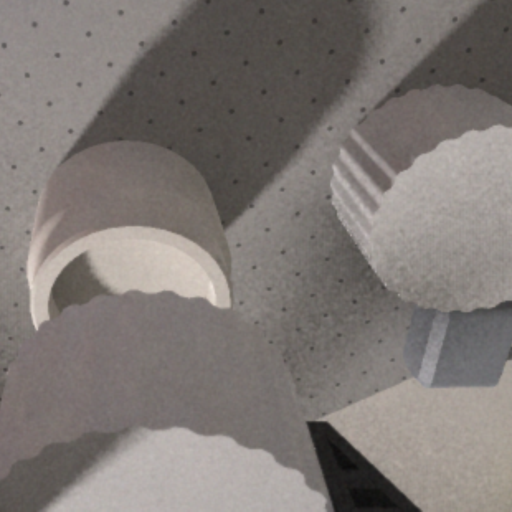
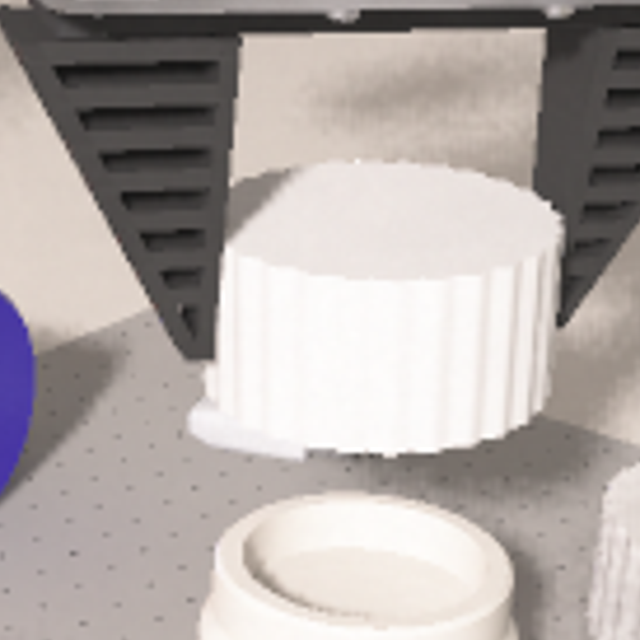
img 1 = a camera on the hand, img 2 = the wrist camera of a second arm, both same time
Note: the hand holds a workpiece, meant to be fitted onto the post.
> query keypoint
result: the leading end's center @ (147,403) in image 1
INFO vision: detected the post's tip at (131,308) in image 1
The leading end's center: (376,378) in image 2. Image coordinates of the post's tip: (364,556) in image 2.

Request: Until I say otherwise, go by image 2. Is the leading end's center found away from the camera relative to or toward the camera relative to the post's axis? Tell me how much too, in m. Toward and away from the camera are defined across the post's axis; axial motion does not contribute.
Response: Away, 0.0041 m
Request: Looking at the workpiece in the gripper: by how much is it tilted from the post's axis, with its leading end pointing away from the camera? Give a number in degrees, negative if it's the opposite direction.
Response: +1
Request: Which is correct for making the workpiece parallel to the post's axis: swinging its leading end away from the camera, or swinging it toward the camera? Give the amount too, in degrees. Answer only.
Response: Toward, 1°
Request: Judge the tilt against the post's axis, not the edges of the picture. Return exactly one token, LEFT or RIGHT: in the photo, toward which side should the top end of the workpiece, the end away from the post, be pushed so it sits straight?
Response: RIGHT
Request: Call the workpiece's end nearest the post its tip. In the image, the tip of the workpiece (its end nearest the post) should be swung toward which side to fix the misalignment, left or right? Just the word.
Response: left
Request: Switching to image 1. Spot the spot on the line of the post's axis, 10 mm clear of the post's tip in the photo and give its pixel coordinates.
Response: (134,338)
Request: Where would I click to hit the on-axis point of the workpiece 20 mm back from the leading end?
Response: (151,502)
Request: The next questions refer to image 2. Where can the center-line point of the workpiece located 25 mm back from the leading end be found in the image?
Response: (381,235)
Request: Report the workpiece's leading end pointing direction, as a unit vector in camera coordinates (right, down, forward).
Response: [-0.03, 0.87, 0.50]
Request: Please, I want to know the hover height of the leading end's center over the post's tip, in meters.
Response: 0.0318 m
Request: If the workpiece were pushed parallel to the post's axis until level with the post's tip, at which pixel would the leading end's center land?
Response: (364,545)
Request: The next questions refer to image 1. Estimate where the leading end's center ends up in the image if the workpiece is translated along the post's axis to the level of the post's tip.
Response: (138,297)
